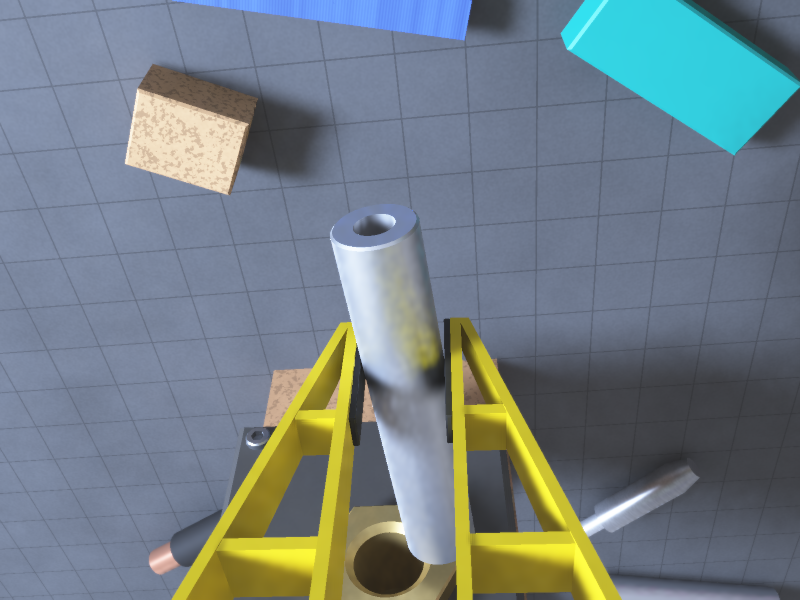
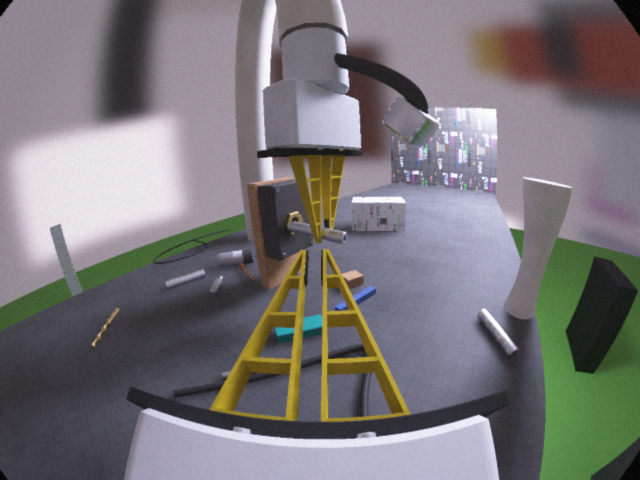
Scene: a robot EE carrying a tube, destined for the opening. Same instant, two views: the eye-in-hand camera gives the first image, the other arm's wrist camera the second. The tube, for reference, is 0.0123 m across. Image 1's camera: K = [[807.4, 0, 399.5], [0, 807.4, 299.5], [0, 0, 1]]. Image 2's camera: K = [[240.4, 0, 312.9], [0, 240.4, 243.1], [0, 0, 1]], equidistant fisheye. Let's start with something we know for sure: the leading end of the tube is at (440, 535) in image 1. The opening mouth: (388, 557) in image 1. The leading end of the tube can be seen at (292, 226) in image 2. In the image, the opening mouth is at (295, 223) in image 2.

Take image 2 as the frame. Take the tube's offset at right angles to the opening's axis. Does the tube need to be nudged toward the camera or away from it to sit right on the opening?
Away from it

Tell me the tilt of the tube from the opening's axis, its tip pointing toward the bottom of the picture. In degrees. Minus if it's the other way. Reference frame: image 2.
-2

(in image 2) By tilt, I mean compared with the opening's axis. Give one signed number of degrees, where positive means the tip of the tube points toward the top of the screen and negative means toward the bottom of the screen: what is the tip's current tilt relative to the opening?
2

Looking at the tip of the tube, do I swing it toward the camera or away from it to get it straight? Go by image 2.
Away
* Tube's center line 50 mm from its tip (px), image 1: (392, 310)
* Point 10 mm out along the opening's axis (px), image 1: (383, 524)
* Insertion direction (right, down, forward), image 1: [0.08, 0.78, 0.62]
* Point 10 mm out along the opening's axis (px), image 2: (302, 224)
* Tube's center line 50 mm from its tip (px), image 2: (331, 235)
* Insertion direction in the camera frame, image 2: [-0.77, -0.17, 0.61]
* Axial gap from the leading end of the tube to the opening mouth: 4.8 mm
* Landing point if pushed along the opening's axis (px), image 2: (289, 226)
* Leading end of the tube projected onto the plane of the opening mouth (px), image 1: (442, 551)
